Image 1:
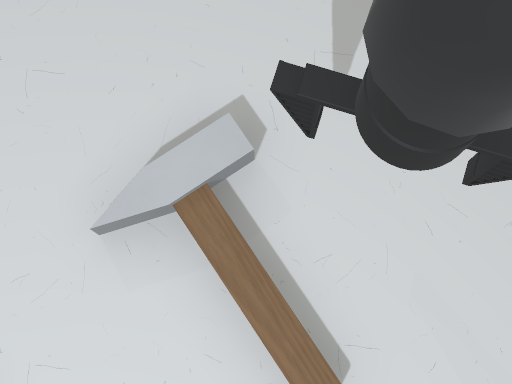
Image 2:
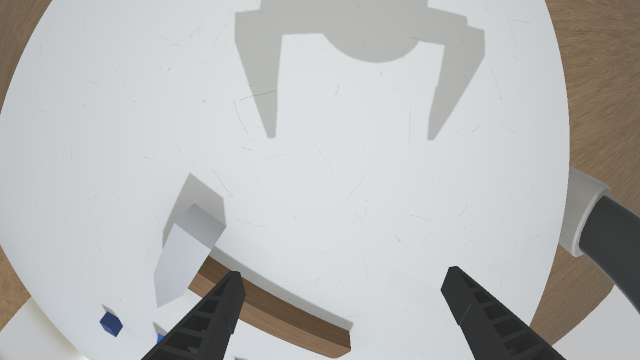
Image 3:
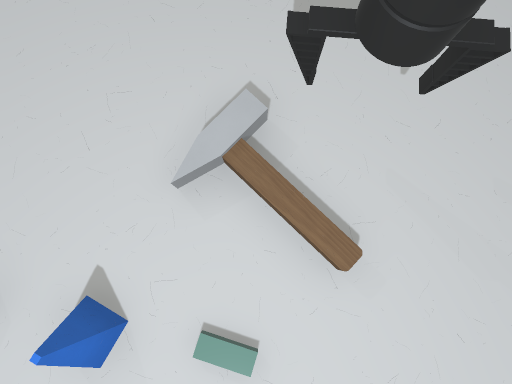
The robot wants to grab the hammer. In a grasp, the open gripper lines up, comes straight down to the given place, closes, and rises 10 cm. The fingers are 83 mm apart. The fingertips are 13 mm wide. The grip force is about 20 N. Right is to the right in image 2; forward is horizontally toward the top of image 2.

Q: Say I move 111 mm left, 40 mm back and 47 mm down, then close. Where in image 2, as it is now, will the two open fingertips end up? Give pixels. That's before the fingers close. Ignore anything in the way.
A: [141, 258] and [233, 272]

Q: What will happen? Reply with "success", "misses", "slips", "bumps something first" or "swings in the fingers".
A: success

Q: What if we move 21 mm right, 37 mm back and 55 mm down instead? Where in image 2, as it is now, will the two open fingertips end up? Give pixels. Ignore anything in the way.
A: [305, 266] and [425, 261]

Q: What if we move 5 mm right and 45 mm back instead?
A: [270, 342] and [426, 335]
